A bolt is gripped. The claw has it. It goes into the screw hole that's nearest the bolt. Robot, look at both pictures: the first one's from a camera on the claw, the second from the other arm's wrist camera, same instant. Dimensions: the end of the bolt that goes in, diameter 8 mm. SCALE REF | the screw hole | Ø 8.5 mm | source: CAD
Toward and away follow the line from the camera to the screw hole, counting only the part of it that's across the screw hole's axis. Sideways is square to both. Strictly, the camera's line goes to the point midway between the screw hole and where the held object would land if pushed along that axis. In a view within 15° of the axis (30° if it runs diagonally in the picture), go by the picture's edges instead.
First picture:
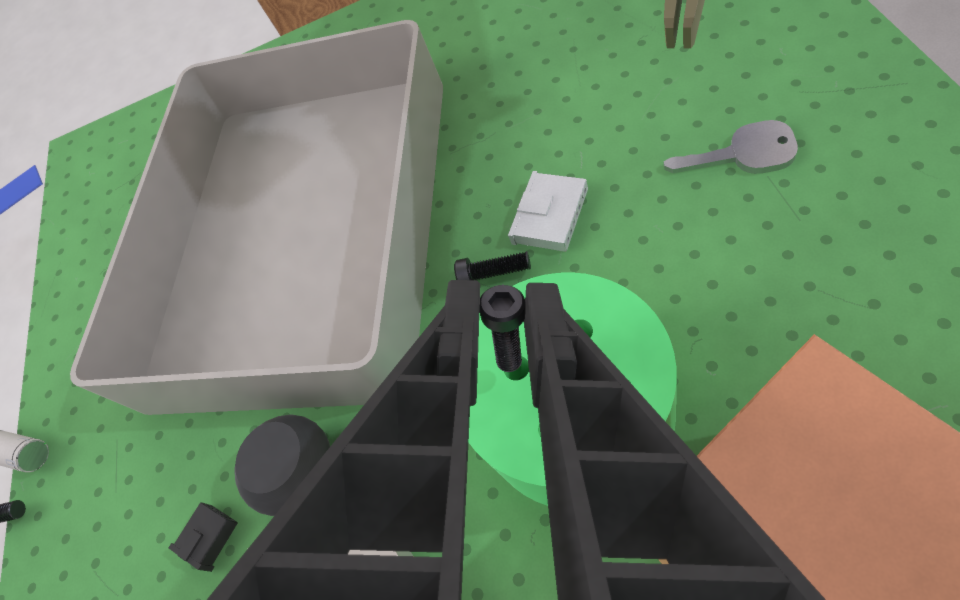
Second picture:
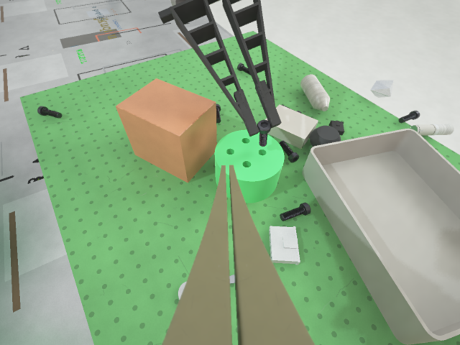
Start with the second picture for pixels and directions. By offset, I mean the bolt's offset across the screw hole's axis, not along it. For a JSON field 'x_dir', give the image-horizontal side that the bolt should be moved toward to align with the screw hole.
right
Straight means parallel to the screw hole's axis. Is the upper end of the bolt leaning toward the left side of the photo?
Yes
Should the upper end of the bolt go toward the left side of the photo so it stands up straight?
No
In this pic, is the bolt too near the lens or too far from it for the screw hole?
Too far
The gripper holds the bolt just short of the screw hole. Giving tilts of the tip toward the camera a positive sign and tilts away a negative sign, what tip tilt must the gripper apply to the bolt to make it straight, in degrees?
+12°
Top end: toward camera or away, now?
toward
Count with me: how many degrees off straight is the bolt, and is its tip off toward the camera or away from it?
12 degrees, away from the camera.
